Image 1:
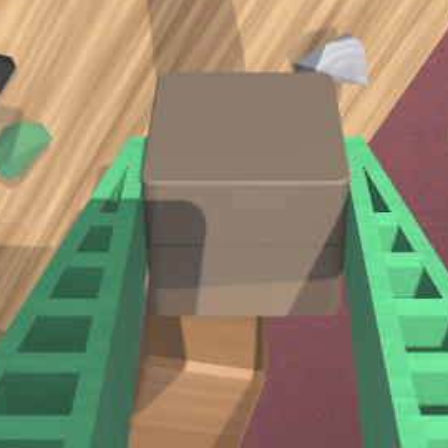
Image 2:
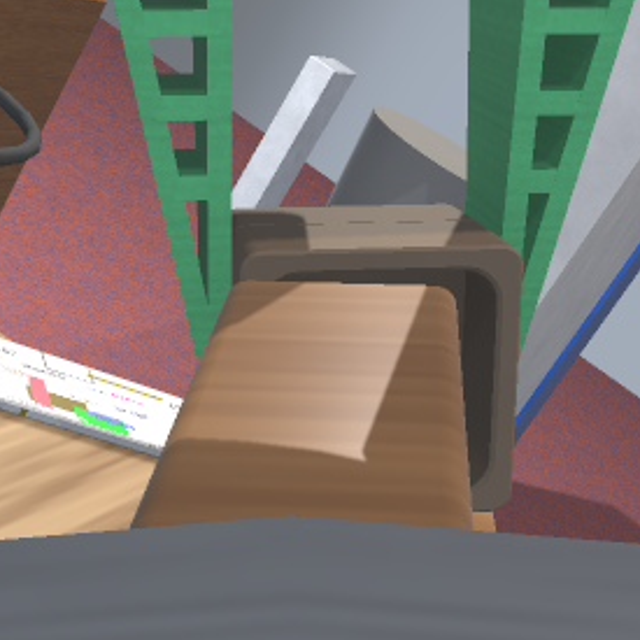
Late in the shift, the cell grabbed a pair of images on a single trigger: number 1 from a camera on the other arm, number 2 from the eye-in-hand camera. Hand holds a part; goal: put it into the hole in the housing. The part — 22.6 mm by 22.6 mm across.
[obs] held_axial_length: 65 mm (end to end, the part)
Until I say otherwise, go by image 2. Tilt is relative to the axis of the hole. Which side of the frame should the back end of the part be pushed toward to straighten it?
Right
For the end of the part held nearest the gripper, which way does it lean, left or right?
left
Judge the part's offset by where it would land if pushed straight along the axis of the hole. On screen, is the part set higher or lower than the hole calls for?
higher
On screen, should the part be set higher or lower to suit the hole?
lower
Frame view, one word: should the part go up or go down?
down
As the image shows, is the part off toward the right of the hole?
No
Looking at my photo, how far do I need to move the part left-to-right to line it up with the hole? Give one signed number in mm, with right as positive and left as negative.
+6.8 mm
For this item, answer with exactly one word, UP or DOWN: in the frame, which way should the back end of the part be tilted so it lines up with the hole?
UP
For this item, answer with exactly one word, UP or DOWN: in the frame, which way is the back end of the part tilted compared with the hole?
DOWN
